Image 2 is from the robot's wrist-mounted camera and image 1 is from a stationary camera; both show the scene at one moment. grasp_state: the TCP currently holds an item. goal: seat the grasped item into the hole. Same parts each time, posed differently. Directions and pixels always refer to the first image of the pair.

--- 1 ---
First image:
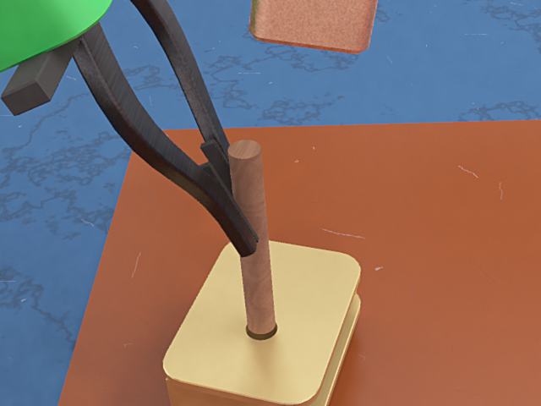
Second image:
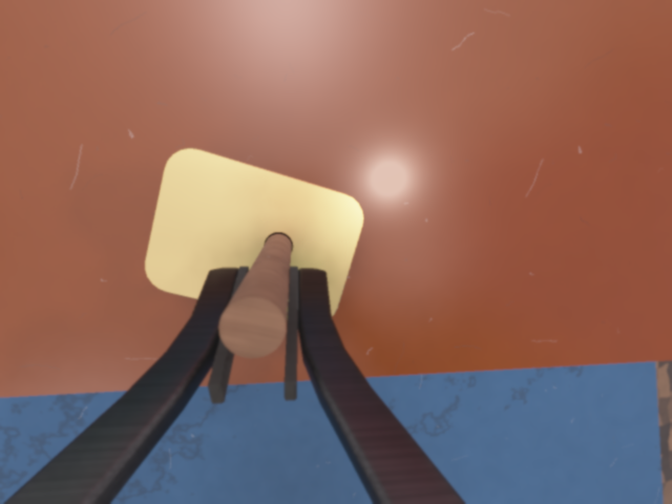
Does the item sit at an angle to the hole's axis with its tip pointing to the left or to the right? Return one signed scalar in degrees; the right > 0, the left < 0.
0.1

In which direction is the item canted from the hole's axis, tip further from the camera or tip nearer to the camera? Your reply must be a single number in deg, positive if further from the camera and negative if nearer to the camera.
0.3

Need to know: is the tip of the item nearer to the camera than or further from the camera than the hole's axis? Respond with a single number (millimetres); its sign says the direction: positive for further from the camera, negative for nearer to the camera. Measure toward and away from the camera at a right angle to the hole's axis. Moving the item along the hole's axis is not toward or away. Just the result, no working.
-0.1
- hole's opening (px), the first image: (261, 328)
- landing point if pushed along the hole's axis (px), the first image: (261, 328)

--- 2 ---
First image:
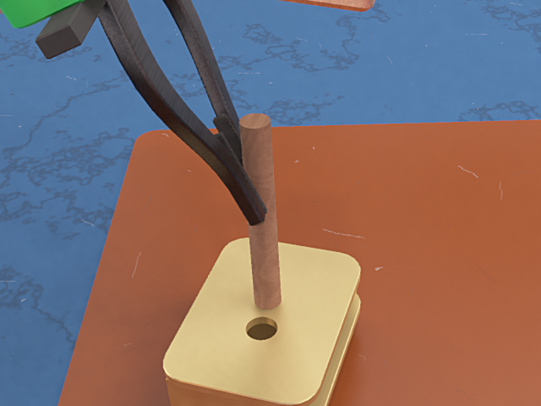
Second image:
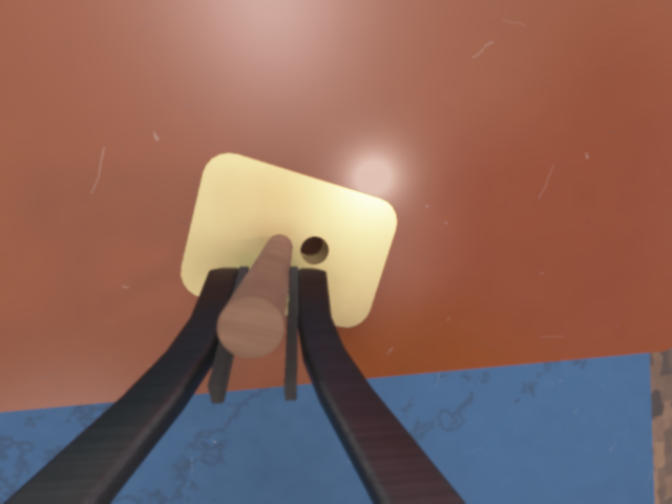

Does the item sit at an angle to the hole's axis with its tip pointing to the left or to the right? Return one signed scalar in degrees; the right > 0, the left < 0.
-0.7

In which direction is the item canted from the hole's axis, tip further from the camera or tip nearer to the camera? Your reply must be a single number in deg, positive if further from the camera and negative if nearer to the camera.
-3.6

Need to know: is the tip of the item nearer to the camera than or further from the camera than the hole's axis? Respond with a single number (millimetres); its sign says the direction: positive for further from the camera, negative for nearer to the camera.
14.0
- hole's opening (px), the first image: (261, 328)
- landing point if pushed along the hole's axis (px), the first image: (268, 301)

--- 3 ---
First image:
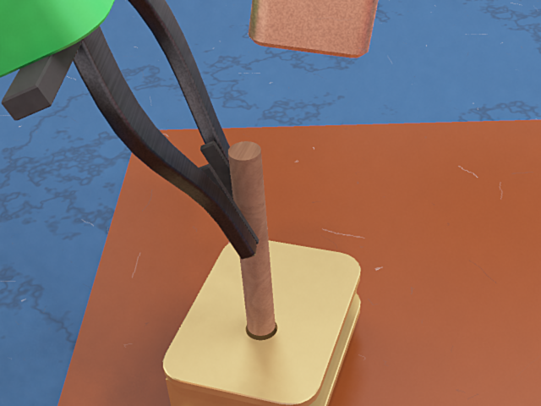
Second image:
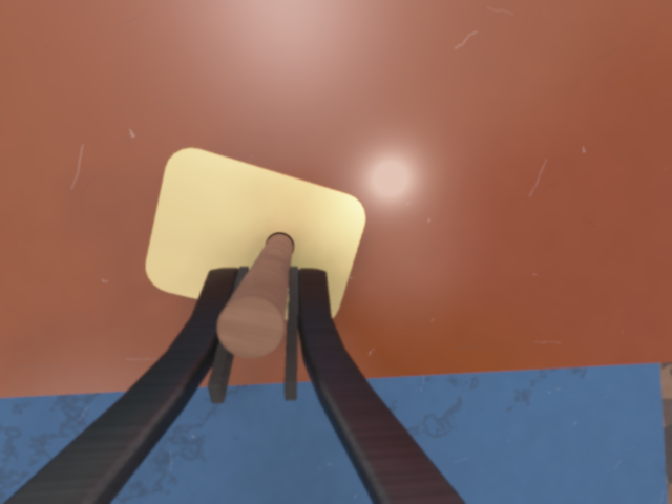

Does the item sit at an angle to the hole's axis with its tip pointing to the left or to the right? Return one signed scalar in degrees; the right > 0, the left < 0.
0.0

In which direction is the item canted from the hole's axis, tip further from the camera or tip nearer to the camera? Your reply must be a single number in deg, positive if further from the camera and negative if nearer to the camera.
0.0

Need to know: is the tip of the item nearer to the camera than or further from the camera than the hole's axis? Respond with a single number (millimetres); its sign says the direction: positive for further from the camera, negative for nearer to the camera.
0.0
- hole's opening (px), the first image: (261, 328)
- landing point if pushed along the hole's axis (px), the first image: (261, 328)

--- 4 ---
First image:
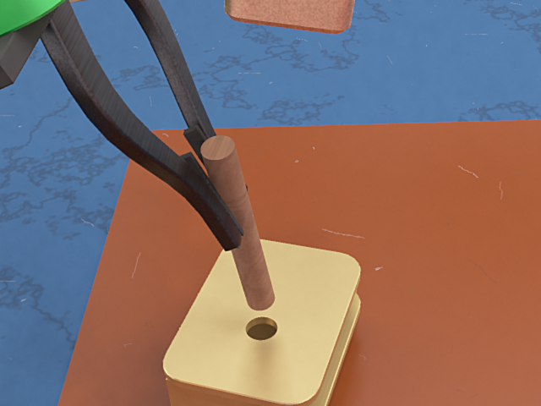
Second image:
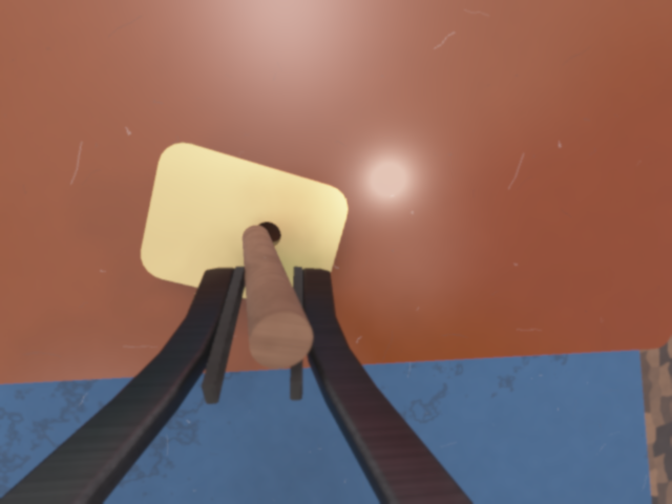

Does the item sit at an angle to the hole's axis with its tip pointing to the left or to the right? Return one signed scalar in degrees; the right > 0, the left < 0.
6.4

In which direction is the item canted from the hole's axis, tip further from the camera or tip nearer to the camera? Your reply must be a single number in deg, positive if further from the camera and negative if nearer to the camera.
9.5

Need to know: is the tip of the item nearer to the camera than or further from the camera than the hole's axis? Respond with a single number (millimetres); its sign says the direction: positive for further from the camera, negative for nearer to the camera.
3.2
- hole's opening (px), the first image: (261, 328)
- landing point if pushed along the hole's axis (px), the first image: (263, 322)
